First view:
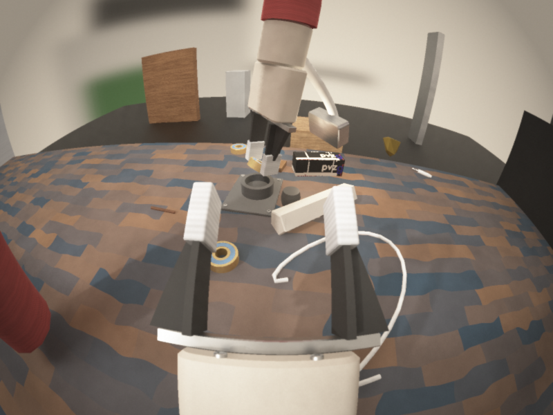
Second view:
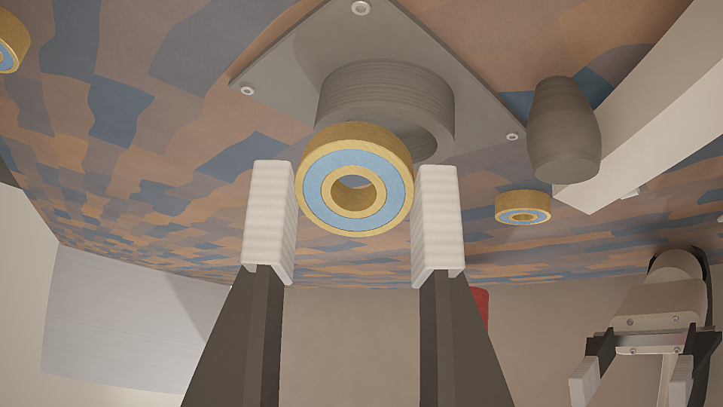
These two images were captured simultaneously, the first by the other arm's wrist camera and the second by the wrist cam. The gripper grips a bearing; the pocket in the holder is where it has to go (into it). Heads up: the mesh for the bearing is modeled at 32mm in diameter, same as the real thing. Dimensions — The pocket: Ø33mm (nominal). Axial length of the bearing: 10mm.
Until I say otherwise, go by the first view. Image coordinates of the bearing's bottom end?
[257, 169]
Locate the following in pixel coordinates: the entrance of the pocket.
[257, 180]
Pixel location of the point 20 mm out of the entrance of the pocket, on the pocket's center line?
[257, 166]
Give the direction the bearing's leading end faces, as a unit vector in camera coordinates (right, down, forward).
[-0.50, 0.82, 0.26]
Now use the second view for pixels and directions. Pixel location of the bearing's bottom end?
[356, 171]
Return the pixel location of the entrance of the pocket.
[383, 144]
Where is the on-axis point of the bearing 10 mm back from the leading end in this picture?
[353, 193]
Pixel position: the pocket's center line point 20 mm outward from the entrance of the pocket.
[377, 206]
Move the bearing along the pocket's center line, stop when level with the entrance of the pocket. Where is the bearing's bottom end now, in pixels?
[361, 134]
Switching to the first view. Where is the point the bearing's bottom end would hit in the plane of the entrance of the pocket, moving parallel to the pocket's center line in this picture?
[257, 177]
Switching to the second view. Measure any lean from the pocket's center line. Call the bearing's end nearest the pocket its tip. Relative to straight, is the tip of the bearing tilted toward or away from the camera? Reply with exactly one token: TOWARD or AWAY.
AWAY
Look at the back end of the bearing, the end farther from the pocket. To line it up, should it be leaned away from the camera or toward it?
Away
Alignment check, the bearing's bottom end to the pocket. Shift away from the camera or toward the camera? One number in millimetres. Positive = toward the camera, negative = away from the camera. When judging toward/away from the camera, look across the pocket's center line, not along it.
-4.6
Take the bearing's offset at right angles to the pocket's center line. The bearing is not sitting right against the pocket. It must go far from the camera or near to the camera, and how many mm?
Far from the camera, by 4.6 mm.
